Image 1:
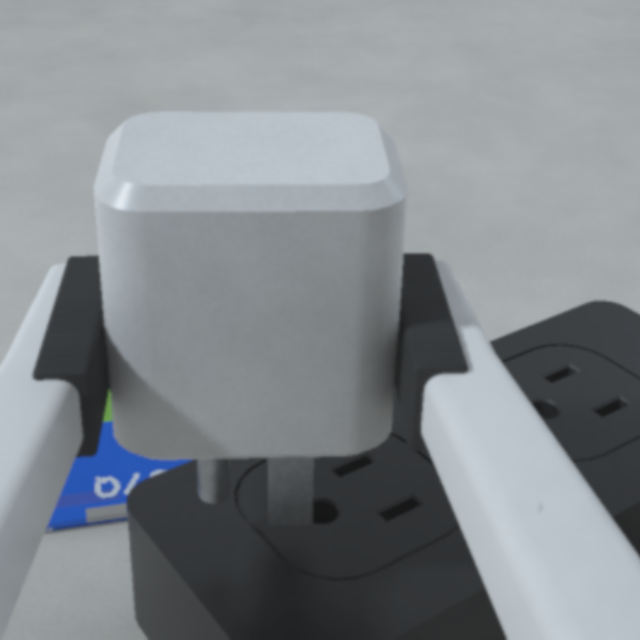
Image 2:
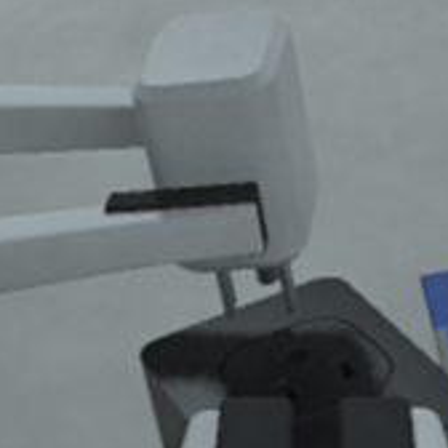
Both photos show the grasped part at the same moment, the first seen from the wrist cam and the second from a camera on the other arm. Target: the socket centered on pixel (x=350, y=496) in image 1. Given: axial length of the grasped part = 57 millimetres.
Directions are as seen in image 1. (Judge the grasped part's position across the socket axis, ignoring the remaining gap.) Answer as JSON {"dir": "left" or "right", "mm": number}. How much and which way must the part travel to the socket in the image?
{"dir": "right", "mm": 14.9}
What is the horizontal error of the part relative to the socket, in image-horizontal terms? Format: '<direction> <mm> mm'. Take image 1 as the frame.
left 14.9 mm
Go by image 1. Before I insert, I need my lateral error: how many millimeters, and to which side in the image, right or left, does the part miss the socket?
14.9 mm, left
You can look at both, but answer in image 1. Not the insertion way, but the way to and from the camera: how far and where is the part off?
9.8 mm too close to the camera
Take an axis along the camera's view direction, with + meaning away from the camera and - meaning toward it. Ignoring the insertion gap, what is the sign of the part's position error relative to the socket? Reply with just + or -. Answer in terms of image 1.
-
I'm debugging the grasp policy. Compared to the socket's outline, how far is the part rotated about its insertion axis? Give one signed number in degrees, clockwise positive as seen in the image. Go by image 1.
32°
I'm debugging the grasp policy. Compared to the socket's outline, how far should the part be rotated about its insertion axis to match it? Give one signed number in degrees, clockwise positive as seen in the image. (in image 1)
-32°
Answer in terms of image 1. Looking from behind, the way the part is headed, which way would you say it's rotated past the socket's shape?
Clockwise.
